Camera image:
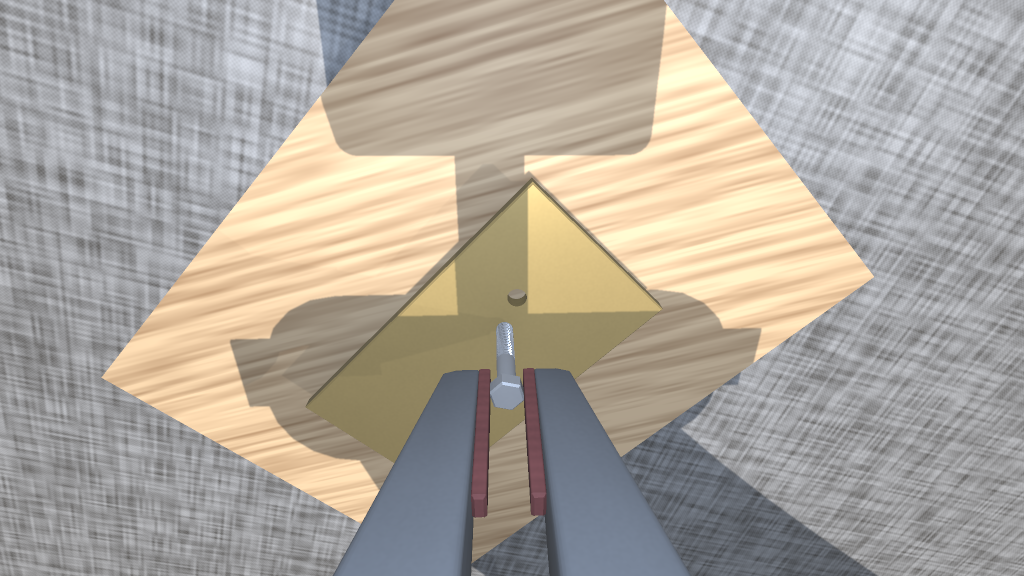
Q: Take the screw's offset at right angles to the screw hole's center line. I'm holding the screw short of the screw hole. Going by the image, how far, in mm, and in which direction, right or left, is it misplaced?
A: 3.2 mm, left

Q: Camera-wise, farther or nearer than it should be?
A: Farther
